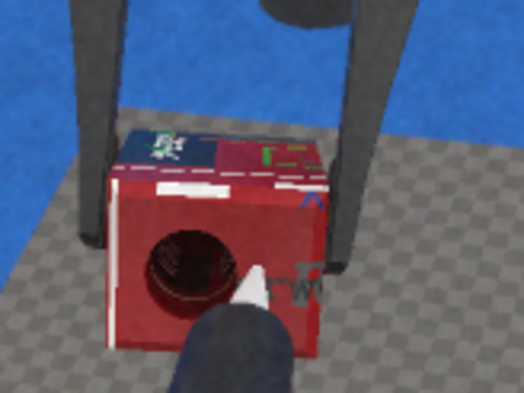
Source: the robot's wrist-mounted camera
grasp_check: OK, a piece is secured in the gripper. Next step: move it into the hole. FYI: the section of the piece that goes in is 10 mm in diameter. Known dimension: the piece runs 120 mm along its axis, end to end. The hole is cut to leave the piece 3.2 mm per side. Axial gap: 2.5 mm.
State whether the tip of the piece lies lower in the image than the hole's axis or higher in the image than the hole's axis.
higher
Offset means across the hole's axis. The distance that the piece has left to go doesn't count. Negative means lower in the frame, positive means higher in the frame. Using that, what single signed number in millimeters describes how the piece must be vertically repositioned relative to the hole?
-1.6 mm
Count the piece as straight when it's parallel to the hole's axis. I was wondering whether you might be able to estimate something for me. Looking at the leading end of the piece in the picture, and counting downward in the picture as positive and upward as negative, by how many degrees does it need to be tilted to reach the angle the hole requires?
-1.5°
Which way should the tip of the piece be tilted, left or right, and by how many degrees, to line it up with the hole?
Left, 3.1 degrees
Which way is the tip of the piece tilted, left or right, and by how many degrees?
Right, 3.1 degrees
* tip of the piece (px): (257, 270)
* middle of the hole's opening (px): (191, 275)
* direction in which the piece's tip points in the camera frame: [0.05, -0.36, 0.93]
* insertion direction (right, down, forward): [-0.01, -0.39, 0.92]
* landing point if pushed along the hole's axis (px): (257, 266)
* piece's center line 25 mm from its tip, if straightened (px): (258, 309)
